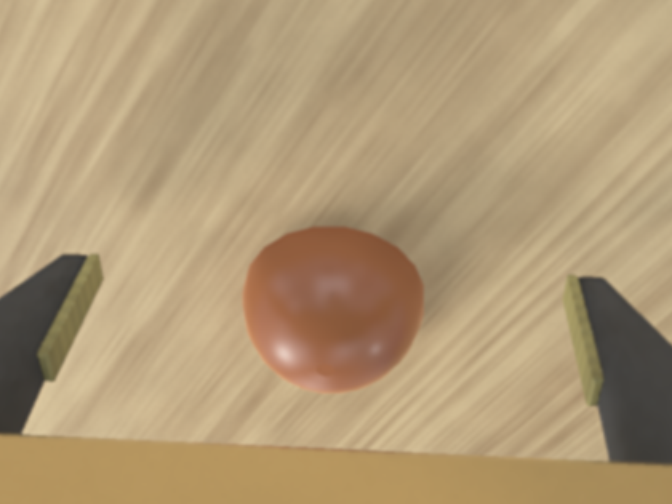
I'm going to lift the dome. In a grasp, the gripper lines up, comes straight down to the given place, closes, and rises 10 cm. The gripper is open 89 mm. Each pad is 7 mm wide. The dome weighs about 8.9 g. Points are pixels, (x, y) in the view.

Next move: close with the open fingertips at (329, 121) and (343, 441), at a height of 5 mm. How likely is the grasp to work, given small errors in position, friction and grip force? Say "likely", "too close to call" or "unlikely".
likely
